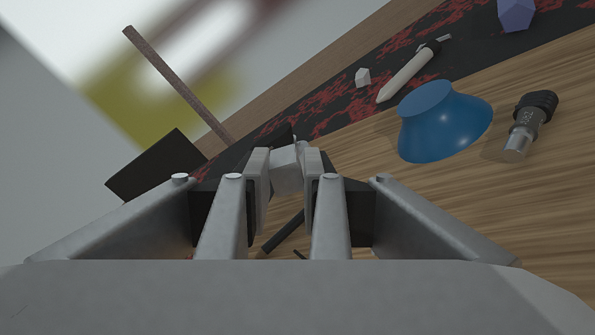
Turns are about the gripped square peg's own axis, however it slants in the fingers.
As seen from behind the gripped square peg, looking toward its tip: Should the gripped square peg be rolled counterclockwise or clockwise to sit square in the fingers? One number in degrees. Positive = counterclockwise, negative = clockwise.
-16

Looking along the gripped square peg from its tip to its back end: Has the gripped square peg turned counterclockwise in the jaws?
no
